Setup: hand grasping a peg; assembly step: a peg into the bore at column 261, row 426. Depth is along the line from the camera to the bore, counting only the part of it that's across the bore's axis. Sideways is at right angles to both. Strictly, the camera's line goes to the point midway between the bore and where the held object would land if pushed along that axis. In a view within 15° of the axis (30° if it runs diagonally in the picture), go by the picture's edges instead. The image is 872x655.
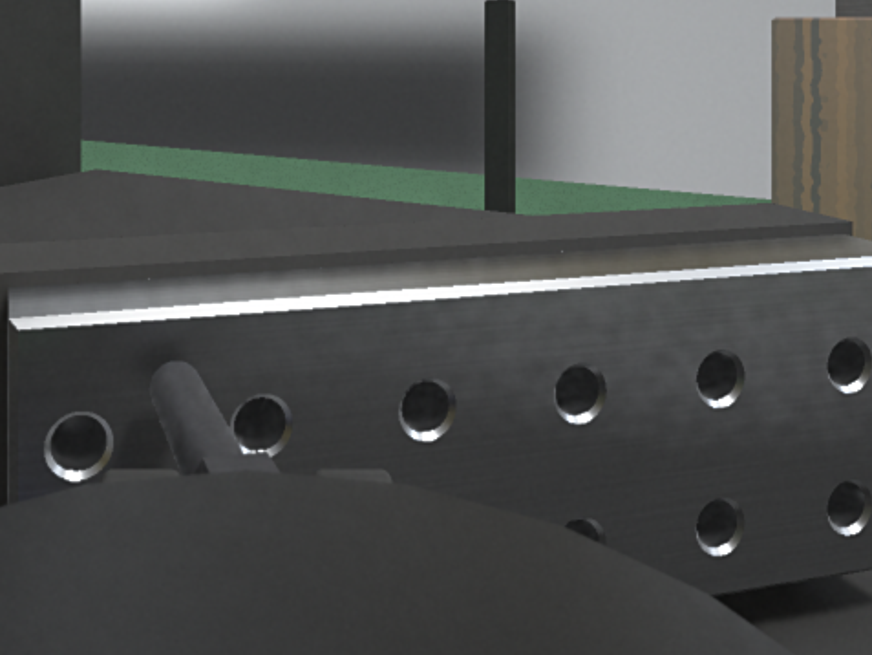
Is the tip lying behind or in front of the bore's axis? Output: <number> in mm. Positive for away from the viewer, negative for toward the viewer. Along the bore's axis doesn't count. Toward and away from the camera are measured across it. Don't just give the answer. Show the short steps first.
Tip at (175, 387), bore at (261, 426)
Gap along the axis ≈ 6.8 mm
Pushed straight in, it lands at (168, 372)
Its miss has a component of 96.6 px toward the viewer
Scale that way ≈ 5.56 px/mm
Offset = 96.6 / 5.56 = 17.4 mm
Final answer: -17.4
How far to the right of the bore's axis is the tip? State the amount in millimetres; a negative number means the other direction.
-9.1
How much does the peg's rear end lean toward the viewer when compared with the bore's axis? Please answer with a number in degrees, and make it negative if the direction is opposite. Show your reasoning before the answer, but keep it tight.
If it were straight, the peg would be seen about 23° from end-on
It's seen about 21° from end-on
Its rear end leans 23 - 21 = 2° toward the viewer, so its tip points away from the viewer
Final answer: 2
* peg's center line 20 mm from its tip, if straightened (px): (199, 437)
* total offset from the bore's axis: 19.6 mm
